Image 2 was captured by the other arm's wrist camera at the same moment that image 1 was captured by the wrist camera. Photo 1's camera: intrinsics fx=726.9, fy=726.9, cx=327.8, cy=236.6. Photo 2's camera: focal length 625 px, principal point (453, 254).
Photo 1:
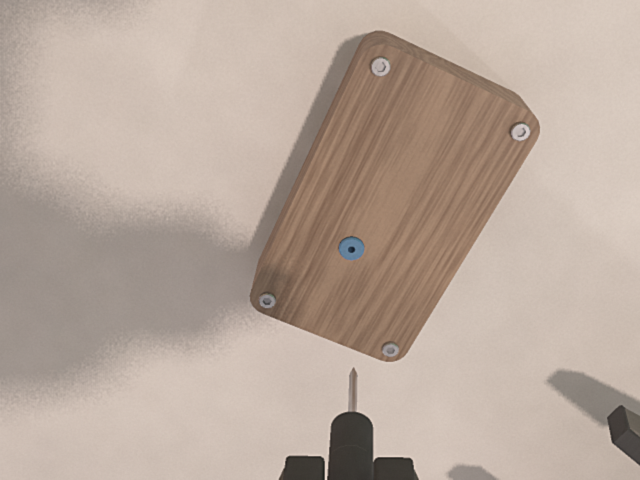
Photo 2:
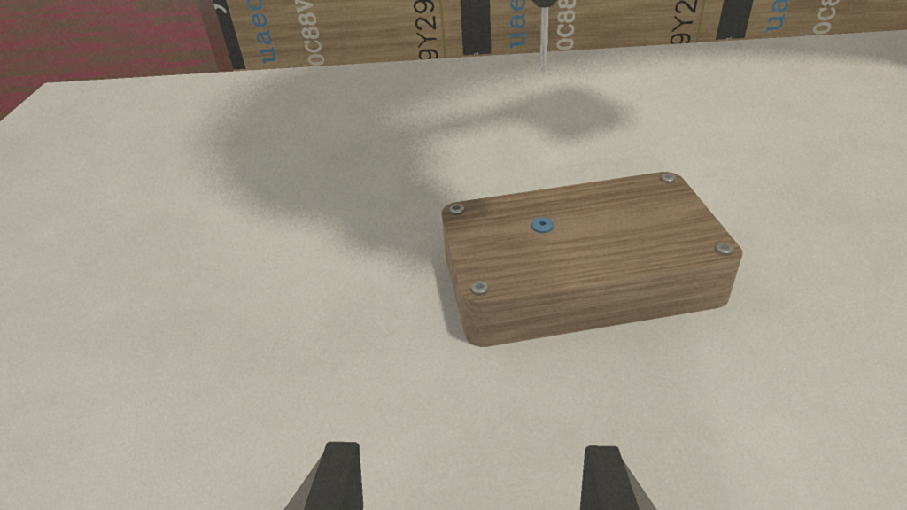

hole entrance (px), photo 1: (351, 249)
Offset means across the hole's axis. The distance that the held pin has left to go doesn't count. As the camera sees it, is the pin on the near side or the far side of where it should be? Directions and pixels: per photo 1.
the far side
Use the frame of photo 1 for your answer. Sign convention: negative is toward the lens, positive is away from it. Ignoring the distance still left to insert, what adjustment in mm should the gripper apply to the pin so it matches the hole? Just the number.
-2
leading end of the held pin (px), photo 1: (353, 367)
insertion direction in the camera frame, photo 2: [0.06, 0.76, 0.64]
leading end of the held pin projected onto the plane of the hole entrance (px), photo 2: (538, 226)
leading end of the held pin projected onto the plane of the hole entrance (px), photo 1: (353, 256)
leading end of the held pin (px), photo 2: (543, 72)
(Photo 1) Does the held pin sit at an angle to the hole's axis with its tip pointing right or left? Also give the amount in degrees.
right, 1°
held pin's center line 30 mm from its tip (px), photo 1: (350, 465)
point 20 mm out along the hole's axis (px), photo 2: (544, 171)
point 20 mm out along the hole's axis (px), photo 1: (351, 285)
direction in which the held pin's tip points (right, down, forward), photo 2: [0.07, 0.78, 0.63]
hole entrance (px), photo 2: (542, 223)
